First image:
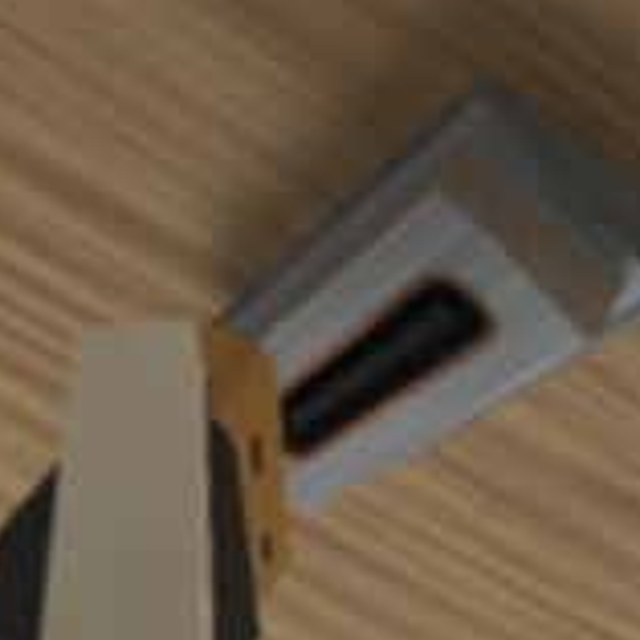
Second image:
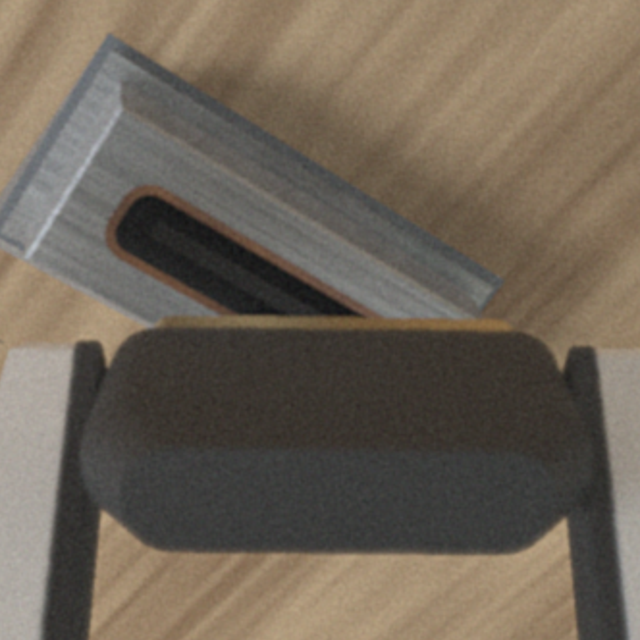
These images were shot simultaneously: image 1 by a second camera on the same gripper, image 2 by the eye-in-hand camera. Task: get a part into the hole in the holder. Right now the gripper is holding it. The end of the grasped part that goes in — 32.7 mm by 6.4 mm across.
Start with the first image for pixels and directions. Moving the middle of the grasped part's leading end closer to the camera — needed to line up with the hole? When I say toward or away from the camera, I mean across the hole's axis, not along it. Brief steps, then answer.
The first image: leading end at (255, 456), hole at (360, 377)
The second image: leading end at (333, 349), hole at (265, 294)
Let g be the gap along the axis, d the offset away from the first image's camera, and s the offset to the right in the first image
s ≈ -3.5 mm
In the first image it looks 10.6 mm out along the axis: 0.76 g + 0.65 d + 0.01 s = 10.6
In the second image it looks 6.3 mm out along the axis: 0.43 g - 0.51 d + 0.75 s = 6.3
Solving: g = 16.8 mm, d = -3.3 mm
Answer: no
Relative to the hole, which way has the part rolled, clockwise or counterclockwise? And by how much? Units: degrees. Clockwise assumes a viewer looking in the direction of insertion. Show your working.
Across its leading end, its midline runs from (224, 440) to (286, 472)
Matched to the hole, that would run from (228, 431) to (282, 481)
So it's rolled about 34° counterclockwise
Answer: counterclockwise, 34°
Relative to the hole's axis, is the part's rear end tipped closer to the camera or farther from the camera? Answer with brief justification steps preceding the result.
If it were straight, the part would be seen about 54° from end-on
It's seen about 64° from end-on
Its rear end leans 64 - 54 = 10° farther from the camera, so its leading end points closer to the camera
Answer: farther
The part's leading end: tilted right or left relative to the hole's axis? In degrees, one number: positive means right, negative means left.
2
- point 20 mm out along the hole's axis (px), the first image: (258, 522)
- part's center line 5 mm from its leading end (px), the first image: (221, 498)
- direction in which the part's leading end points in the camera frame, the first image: [0.58, -0.73, 0.36]
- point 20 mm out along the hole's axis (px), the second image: (288, 388)
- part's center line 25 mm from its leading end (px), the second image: (337, 471)
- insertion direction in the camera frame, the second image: [-0.15, -0.48, 0.87]
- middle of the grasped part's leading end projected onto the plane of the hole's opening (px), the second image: (309, 274)
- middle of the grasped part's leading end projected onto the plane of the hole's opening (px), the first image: (344, 335)
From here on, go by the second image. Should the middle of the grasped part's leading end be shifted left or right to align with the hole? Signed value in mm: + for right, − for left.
-4.8
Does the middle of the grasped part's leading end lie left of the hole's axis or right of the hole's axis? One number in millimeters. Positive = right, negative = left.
4.8
